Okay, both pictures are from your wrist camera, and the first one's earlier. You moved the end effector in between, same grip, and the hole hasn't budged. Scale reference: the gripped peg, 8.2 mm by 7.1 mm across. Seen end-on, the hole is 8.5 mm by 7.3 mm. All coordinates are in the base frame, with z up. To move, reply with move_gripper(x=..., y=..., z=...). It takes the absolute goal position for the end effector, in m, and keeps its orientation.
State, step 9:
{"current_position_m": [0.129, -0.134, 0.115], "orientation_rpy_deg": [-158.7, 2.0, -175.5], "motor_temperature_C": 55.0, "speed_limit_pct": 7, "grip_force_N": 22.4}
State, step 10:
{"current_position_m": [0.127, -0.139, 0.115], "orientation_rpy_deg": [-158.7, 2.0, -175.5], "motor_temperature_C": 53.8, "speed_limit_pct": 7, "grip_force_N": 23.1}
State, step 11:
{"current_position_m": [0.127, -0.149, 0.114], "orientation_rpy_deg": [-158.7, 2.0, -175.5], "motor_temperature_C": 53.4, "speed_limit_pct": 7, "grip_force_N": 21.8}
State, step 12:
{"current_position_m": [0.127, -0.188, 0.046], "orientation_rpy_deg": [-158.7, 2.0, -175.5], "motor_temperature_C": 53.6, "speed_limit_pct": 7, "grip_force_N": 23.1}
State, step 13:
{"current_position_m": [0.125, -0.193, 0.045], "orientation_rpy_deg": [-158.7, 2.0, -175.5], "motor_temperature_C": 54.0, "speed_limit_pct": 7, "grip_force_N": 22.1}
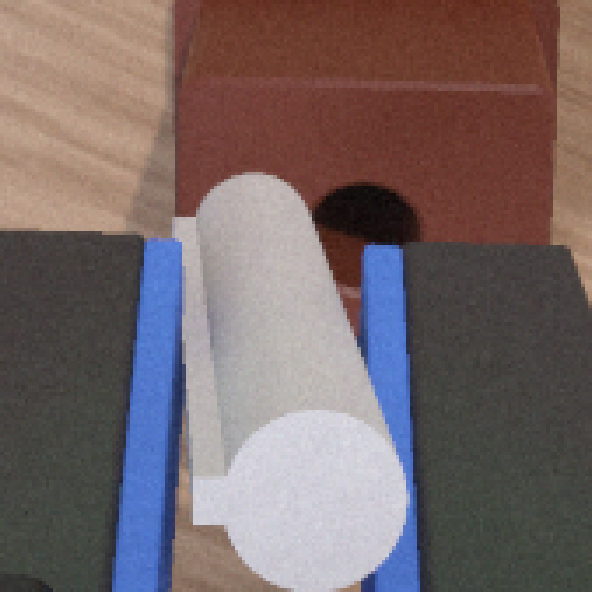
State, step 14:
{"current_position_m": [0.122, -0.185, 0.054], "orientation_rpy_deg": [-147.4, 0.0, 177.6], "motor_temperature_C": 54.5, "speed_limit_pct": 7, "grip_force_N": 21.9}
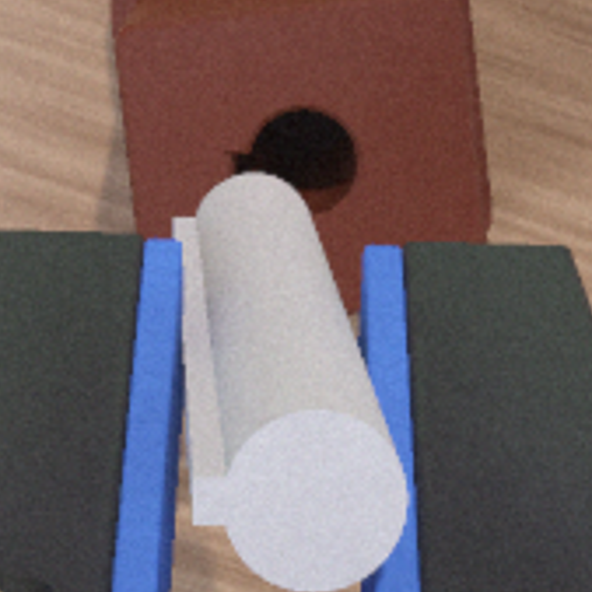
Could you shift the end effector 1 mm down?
move_gripper(x=0.122, y=-0.185, z=0.053)
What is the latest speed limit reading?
7%
